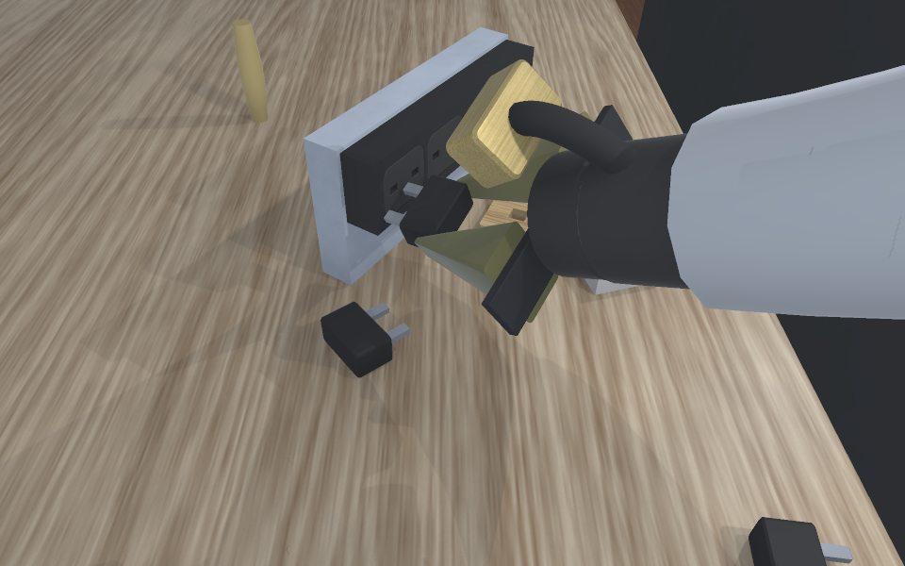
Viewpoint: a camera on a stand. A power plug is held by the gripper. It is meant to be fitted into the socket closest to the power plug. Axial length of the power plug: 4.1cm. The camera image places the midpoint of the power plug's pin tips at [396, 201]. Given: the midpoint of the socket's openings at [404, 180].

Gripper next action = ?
Tilt the power plug's back end 4 degrees toward the bottom of the picture and 4 degrees away from the viewer, pivoting on its leading end. Turn it 21 degrees clockwise, as seen from its back end. Shift the power plug 14 mm toward the top of the picture and 5 mm away from the viewer. Then slide it straight in.
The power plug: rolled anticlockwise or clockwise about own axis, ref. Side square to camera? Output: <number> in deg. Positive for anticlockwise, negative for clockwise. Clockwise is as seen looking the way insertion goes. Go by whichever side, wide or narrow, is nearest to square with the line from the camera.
-30
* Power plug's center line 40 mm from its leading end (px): [453, 219]
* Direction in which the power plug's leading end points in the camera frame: [-0.85, -0.30, 0.43]
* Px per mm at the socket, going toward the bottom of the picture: 1.7
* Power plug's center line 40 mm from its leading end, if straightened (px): [453, 224]
